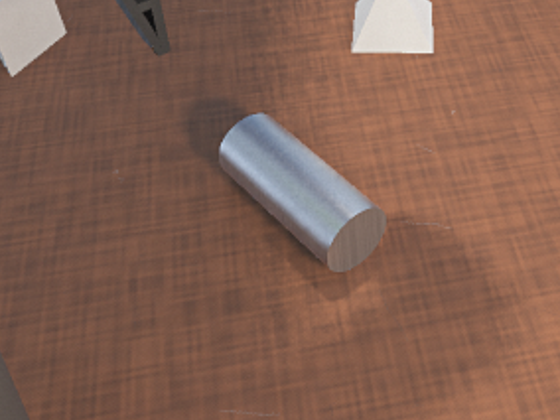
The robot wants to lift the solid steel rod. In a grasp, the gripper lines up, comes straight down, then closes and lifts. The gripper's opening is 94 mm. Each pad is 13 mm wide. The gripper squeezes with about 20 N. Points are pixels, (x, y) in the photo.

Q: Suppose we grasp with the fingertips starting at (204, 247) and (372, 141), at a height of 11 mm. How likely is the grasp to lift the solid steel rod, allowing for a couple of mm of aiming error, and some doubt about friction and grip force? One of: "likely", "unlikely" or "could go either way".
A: likely
